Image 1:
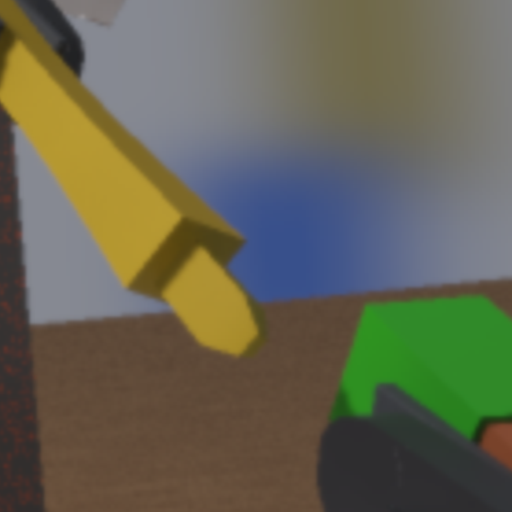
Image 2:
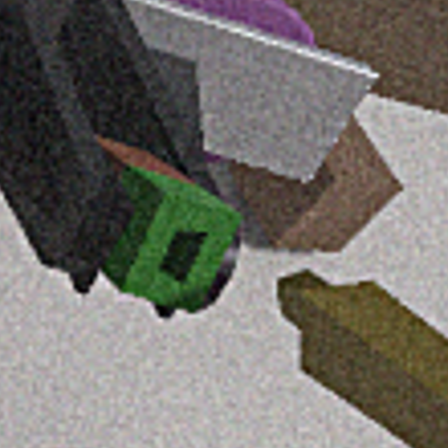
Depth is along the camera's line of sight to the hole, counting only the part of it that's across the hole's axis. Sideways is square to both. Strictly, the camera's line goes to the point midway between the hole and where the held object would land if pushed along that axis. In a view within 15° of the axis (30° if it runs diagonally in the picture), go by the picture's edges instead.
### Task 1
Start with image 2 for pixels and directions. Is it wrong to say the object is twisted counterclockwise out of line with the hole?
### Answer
No
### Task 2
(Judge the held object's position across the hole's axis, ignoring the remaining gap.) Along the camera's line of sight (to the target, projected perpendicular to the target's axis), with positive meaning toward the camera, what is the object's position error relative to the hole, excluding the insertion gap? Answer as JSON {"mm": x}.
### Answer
{"mm": -10.3}
